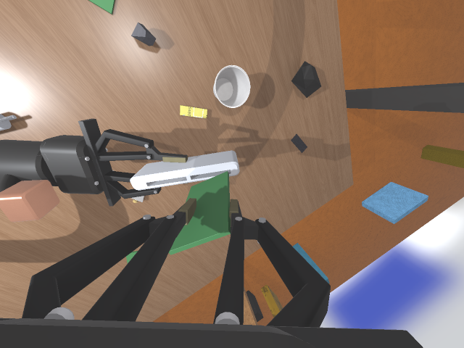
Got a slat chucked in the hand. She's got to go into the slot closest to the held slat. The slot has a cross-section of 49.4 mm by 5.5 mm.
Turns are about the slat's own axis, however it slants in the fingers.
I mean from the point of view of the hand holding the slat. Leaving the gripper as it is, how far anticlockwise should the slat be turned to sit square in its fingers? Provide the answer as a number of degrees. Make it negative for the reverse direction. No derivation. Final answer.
-26
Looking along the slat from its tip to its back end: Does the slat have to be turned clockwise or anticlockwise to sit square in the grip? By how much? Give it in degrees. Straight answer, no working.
26 deg anticlockwise
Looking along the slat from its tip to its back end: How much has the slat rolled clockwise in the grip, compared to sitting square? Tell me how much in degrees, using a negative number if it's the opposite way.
26
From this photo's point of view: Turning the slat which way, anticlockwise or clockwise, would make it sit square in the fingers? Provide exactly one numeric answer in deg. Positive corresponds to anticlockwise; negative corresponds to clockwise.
-26
